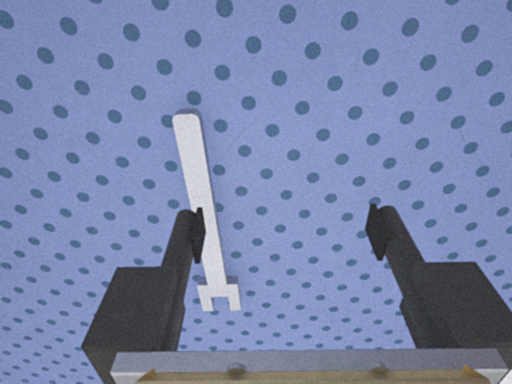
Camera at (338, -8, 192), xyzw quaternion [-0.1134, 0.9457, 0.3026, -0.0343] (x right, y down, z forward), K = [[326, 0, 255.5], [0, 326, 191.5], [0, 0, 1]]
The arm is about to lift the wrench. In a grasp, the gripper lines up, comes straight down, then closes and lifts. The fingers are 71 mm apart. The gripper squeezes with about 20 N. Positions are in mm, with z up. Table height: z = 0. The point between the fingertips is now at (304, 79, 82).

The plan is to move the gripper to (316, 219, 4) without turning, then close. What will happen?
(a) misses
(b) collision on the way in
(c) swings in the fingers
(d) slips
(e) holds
e

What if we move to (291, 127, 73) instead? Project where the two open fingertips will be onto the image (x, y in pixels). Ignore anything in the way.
(217, 276) and (346, 274)

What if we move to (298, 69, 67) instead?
(225, 184) and (378, 181)
